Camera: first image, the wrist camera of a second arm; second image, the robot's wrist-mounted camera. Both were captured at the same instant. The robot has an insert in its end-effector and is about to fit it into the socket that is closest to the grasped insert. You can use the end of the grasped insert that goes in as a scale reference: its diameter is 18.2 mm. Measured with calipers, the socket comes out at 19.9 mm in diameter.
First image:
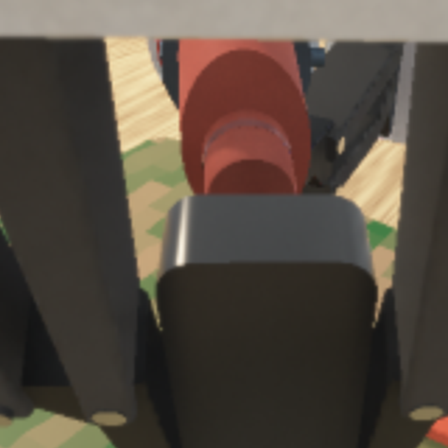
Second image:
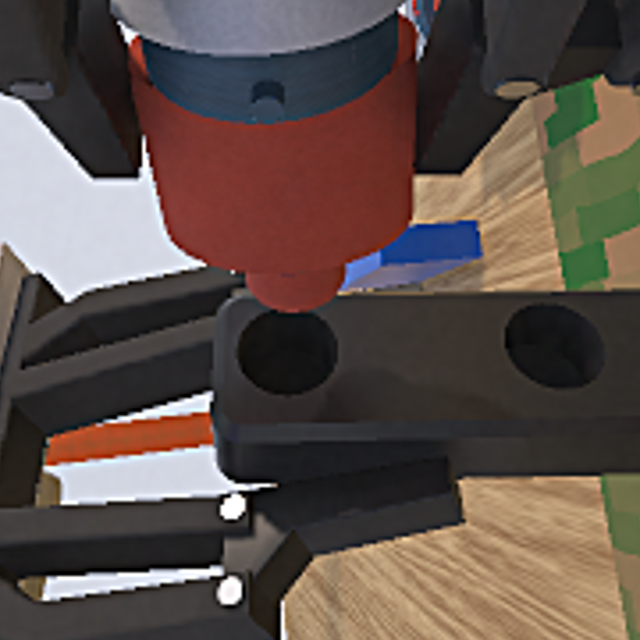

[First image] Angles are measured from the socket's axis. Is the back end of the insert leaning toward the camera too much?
Yes
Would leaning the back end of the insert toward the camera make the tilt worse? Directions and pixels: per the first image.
Yes
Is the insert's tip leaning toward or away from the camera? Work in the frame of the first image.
It's leaning away from the camera.
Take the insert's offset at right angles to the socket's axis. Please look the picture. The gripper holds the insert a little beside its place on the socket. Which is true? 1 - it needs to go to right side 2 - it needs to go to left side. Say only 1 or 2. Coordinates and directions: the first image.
1
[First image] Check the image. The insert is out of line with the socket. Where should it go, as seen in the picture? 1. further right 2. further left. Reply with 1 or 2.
1
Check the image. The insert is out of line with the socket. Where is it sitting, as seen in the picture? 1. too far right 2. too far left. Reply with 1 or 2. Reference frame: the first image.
2
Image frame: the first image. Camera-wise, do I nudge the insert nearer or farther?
nearer
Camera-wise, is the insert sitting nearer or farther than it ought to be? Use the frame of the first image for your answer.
farther
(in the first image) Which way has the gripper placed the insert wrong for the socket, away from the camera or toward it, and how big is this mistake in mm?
Away from the camera, 1 mm.
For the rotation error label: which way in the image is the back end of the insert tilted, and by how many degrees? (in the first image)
Left, 4°
